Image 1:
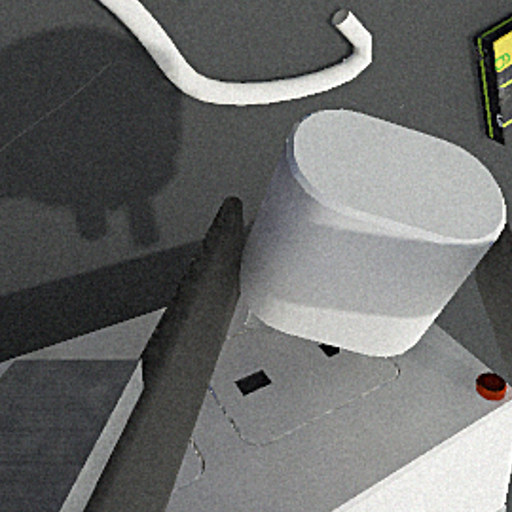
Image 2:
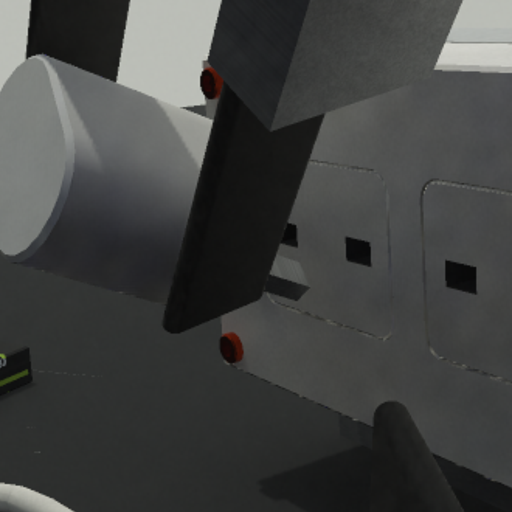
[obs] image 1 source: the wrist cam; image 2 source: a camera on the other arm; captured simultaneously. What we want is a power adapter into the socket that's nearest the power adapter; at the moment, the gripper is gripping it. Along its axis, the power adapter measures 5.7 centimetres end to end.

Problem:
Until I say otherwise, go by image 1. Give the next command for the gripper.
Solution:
Swing the power adapter's tail end 14.4° left and 21.2° away from the camera, pivoting on its tip. Roll it 37.1° counterclockwise, as seen from its tail end. Shift the power adapter 2.0 mm left and 0.7 mm away from the camera. Then push it straight in.
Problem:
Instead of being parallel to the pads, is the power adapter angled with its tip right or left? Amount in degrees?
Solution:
Left, 19.6°
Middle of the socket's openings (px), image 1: [296, 363]
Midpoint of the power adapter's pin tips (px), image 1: [306, 336]
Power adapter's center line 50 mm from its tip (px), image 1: [386, 196]
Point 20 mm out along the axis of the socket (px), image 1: [300, 289]
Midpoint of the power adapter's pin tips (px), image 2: [282, 240]
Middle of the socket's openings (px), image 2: [320, 242]
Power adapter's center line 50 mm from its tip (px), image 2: [58, 165]
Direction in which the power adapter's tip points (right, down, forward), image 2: [0.81, 0.28, 0.51]
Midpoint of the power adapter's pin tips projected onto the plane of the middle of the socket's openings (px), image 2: [316, 232]
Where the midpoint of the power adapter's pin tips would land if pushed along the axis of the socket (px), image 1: [304, 366]
